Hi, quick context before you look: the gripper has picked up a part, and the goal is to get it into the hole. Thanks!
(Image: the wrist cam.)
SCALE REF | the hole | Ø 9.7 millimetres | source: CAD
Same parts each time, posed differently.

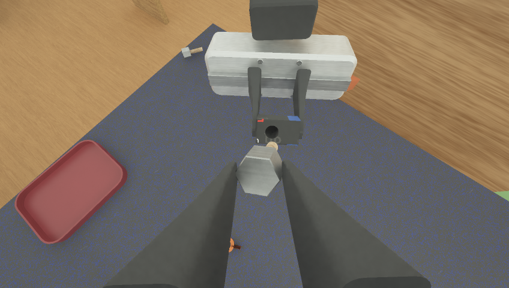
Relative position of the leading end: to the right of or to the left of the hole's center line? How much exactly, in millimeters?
Left, 0.3 mm
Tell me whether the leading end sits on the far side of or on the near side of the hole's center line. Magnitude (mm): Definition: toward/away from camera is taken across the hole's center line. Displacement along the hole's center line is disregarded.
Far side, 4.8 mm
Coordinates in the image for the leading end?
[272, 147]
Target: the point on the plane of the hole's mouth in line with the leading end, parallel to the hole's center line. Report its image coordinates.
[271, 138]

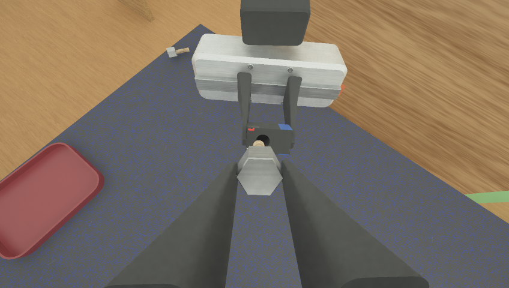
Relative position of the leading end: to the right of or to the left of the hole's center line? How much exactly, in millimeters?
Left, 2.9 mm
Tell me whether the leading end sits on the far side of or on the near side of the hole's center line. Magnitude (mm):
Near side, 0.3 mm
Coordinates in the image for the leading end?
[258, 145]
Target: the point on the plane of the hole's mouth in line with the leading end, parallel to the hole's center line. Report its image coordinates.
[258, 141]

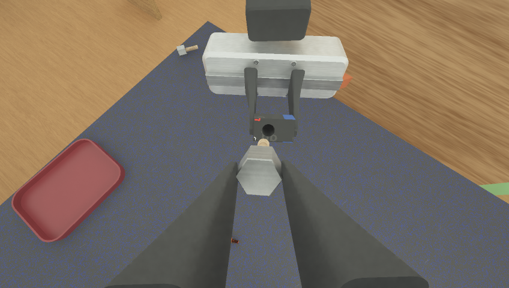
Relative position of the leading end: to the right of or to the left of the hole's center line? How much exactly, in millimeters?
Left, 3.5 mm
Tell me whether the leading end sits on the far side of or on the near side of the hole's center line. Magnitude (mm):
Far side, 1.7 mm
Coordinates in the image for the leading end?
[263, 144]
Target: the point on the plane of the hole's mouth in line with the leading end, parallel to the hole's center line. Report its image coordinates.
[263, 132]

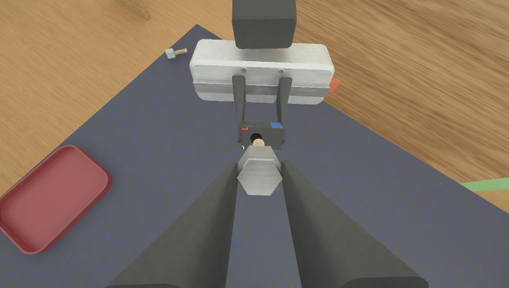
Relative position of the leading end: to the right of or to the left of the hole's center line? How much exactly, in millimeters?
Right, 1.6 mm
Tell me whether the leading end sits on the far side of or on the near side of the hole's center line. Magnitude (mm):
Near side, 4.4 mm
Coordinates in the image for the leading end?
[258, 144]
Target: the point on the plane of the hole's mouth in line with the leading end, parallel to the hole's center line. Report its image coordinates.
[258, 133]

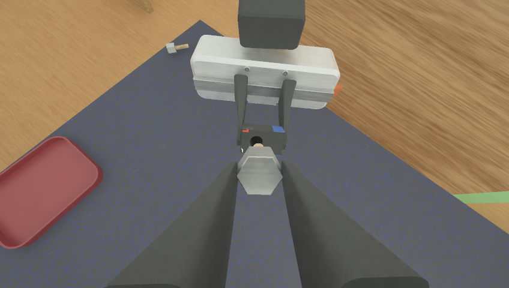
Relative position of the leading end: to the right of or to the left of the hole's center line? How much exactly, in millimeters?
Right, 1.3 mm
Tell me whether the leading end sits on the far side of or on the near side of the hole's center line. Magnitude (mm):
Near side, 1.4 mm
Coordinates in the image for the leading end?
[258, 148]
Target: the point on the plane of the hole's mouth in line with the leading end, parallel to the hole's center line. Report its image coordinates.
[258, 140]

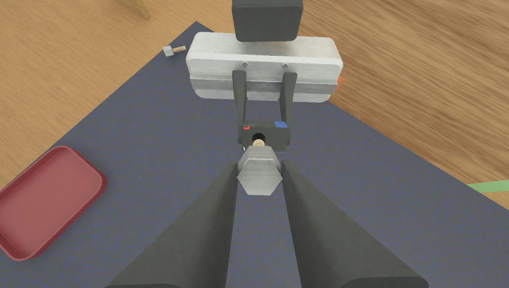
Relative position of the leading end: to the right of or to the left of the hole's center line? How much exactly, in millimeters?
0.0 mm
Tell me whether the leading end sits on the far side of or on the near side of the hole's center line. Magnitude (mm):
0.0 mm
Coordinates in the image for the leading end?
[258, 144]
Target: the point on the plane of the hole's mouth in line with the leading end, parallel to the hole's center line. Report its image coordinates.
[258, 139]
